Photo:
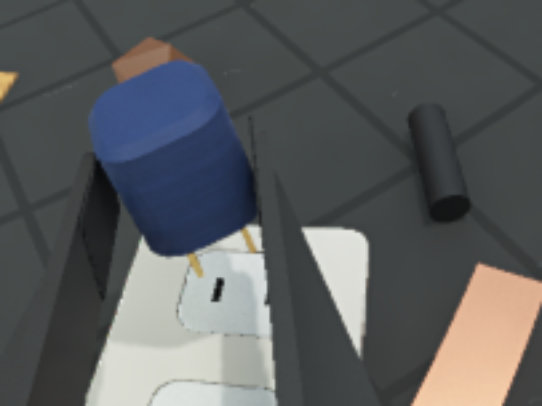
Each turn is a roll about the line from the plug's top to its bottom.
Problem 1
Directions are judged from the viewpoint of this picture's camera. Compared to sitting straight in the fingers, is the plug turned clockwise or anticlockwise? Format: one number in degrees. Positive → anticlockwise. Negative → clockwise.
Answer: 15
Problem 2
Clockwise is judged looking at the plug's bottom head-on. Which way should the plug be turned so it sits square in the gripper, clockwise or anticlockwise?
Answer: anticlockwise
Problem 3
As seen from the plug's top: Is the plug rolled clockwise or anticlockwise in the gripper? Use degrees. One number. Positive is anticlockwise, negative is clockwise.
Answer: 15
